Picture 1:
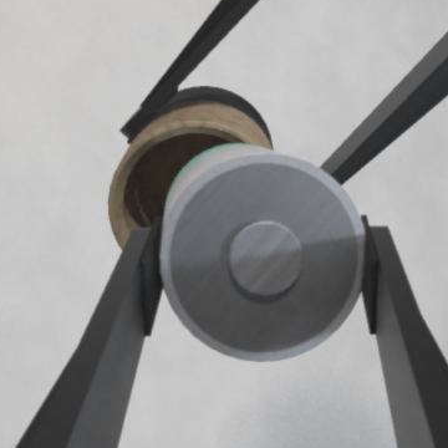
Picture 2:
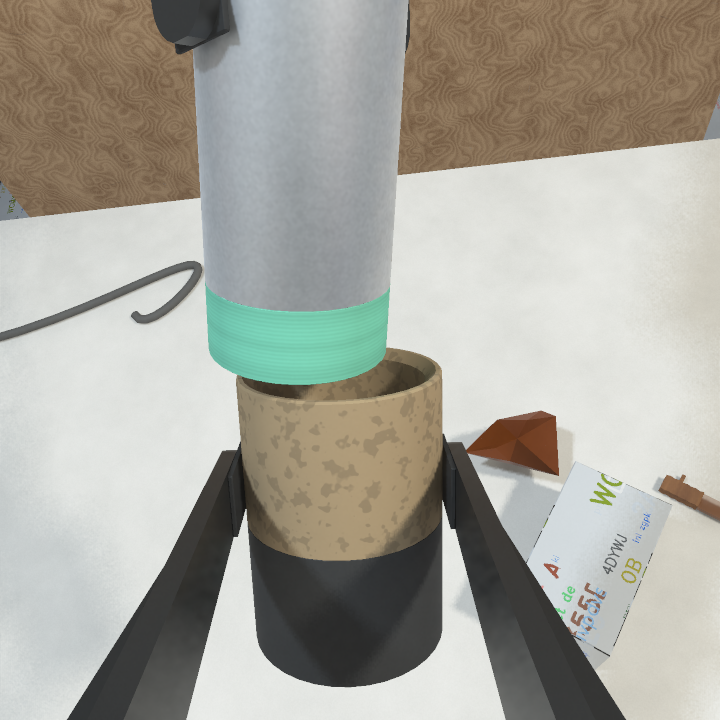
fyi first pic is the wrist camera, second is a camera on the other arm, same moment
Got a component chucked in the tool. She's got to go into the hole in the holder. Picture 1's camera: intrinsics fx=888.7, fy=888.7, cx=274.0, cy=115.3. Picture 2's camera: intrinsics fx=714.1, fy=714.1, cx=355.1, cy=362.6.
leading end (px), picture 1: (237, 216)
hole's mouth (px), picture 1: (195, 207)
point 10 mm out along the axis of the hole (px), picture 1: (193, 219)
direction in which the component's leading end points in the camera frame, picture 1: [-0.11, 0.01, 0.99]
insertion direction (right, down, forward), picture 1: [-0.04, -0.17, 0.98]
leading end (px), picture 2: (298, 346)
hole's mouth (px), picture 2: (339, 369)
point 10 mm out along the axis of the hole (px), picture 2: (337, 320)
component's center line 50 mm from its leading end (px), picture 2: (300, 56)
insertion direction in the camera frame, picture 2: [0.03, 0.96, 0.26]
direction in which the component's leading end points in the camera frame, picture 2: [-0.04, 0.90, 0.43]
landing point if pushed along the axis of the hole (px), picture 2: (300, 380)
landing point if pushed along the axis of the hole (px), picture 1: (237, 208)

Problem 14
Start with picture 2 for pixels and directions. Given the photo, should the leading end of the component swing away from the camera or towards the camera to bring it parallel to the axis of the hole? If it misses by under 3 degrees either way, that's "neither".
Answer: towards

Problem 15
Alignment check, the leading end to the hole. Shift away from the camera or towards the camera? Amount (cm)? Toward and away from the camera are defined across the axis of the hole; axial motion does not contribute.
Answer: away, 0.61 cm

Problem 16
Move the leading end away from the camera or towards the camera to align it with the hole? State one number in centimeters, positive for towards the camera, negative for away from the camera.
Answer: -0.61

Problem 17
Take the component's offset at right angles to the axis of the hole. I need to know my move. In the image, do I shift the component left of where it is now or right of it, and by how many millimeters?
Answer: Right of it, 7.6 mm

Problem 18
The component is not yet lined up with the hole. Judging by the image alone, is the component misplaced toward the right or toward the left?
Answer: Toward the left

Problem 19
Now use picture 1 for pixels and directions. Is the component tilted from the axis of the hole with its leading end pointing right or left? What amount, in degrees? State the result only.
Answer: left, 3 degrees

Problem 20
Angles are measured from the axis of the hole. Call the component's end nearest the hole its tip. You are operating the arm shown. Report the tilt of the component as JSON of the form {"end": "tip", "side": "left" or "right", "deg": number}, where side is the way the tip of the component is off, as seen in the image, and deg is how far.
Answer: {"end": "tip", "side": "left", "deg": 3}
